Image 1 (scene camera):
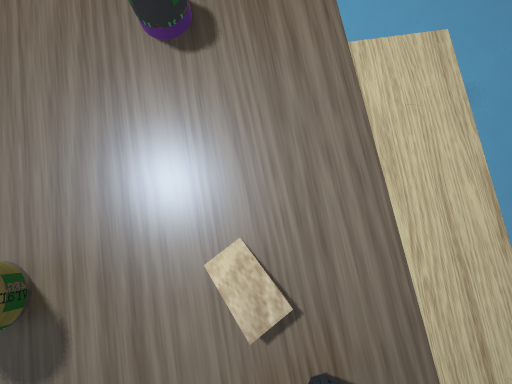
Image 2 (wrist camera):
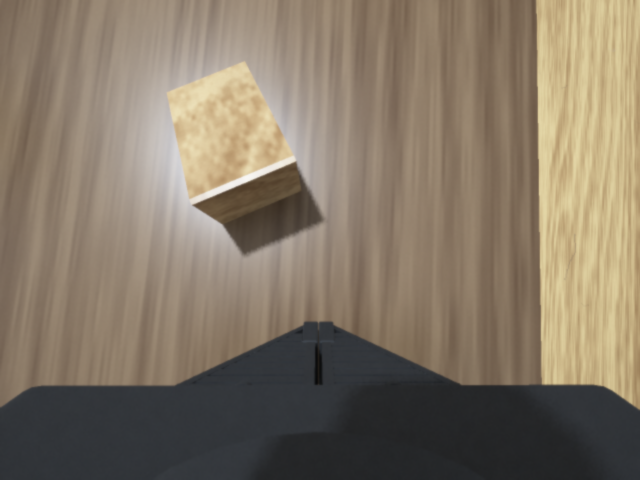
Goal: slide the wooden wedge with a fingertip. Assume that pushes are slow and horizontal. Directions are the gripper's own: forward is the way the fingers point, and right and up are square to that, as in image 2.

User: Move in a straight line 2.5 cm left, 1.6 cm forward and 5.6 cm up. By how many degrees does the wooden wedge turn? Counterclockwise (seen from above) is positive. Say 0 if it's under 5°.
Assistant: 0

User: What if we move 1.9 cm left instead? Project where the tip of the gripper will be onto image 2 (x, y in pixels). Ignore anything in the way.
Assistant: (267, 341)

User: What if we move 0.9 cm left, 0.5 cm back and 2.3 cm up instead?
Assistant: (293, 286)

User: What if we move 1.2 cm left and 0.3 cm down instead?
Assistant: (287, 348)

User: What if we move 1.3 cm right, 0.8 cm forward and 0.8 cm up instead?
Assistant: (350, 312)
